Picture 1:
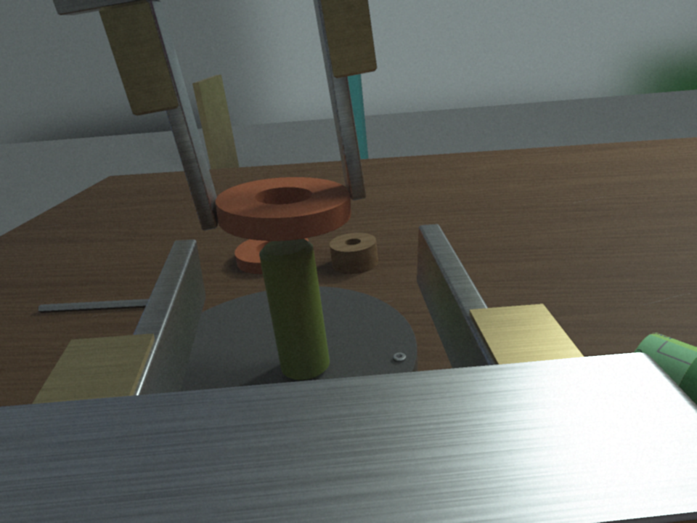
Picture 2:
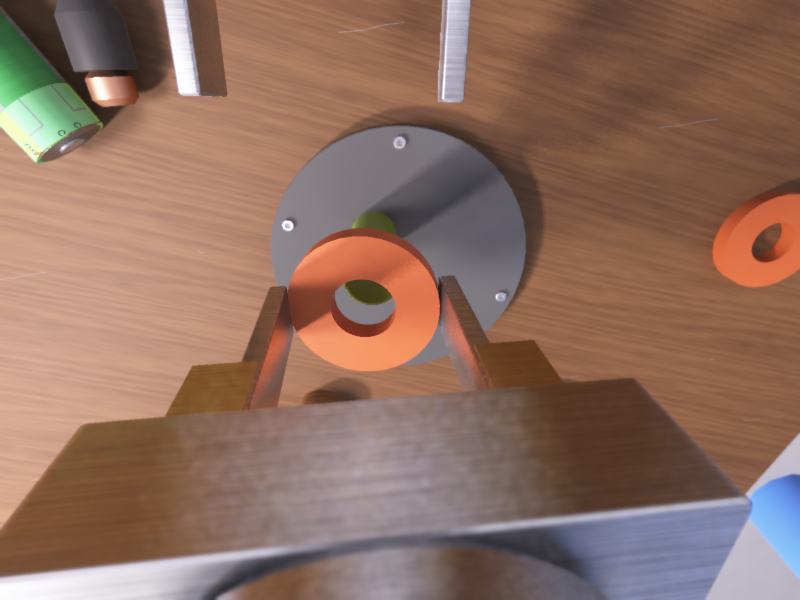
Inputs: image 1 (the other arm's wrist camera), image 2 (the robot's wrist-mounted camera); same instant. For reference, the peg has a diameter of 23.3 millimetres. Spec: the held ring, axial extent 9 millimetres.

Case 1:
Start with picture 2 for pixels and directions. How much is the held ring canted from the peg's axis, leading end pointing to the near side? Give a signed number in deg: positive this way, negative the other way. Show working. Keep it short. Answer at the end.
If it were straight, the held ring would be seen about 27° from end-on
It's seen about 28° from end-on
Its tail end leans 28 - 27 = 1° to the far side, so its leading end points to the near side
Answer: +1
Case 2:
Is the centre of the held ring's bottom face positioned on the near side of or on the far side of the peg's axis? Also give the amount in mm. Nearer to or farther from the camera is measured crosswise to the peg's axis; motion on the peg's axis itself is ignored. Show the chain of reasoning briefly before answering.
Picture 2: leading end at x=366, y=297, peg at x=371, y=282
Picture 1: leading end at x=285, y=216, peg at x=285, y=245
Let g be the gap along the axis, d the offset away from picture 2's camera, and s the offset to the right in picture 2
s ≈ -1.9 mm
In picture 2 it looks 5.9 mm out along the axis: 0.42 g + 0.91 d + 0.01 s = 5.9
In picture 1 it looks 12.1 mm out along the axis: 0.93 g + 0.38 d + 0.05 s = 12.1
Solving: g = 12.9 mm, d = 0.6 mm
Answer: Far side, 0.6 mm
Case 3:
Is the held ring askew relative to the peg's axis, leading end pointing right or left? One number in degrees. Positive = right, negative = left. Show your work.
Leading end at x=366, y=297
10 mm back along its center line: x=363, y=310
If it were straight, that would be at x=365, y=310
The difference has a component of 2.2 px left
At about 2.81 px/mm, that's 2.2 / 2.81 = 0.8 mm
Its tail end leans asin(0.8 / 10) = 5° that way, so its leading end points right
Answer: +5
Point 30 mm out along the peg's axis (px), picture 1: x=274, y=177
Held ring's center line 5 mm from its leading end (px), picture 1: x=284, y=205
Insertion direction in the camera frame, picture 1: [0.10, 0.90, 0.42]
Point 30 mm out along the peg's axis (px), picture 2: x=370, y=318
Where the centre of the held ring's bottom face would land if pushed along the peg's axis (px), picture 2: x=366, y=283
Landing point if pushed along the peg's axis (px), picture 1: x=290, y=244
